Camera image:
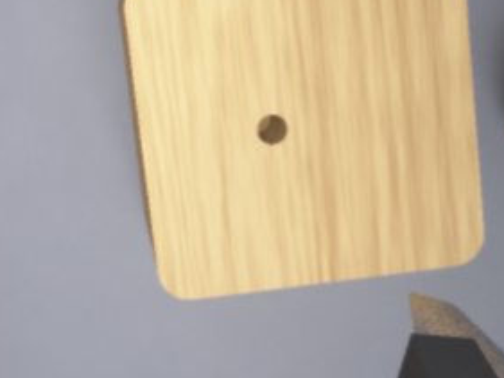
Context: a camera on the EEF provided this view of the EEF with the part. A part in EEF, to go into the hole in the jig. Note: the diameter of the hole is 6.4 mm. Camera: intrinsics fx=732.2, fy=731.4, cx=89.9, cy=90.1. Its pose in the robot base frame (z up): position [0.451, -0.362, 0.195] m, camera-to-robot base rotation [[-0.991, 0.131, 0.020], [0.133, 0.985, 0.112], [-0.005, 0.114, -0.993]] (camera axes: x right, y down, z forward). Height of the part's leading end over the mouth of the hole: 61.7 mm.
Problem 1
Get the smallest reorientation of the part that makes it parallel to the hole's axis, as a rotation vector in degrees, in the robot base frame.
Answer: [0, -4, 0]

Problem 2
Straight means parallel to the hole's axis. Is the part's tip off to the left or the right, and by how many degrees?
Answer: The right, 3.9°

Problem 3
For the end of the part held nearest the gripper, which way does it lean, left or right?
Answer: left

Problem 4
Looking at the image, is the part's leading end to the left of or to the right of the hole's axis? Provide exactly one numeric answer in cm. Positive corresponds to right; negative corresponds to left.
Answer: 0.3

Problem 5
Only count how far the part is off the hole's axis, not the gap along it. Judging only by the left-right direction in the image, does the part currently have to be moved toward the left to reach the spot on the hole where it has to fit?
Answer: Yes

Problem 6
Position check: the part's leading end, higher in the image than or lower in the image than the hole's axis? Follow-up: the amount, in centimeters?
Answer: 1.1 cm lower

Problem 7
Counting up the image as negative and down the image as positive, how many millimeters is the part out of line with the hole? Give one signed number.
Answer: +11 mm

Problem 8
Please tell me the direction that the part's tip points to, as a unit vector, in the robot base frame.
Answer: [-0.07, 0.01, -1.00]

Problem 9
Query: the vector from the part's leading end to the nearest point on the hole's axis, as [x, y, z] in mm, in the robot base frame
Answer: [1.4, -11.0, 0.0]

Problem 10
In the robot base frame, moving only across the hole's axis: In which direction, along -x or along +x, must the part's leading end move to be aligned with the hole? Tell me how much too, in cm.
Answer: 0.1 cm +x
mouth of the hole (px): [272, 129]
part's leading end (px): [412, 295]
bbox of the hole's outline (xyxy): [256, 114, 287, 144]
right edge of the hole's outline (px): [287, 129]
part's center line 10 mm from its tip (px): [444, 330]
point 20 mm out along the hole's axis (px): [299, 148]
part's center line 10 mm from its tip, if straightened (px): [450, 330]
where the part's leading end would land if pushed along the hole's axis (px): [284, 179]
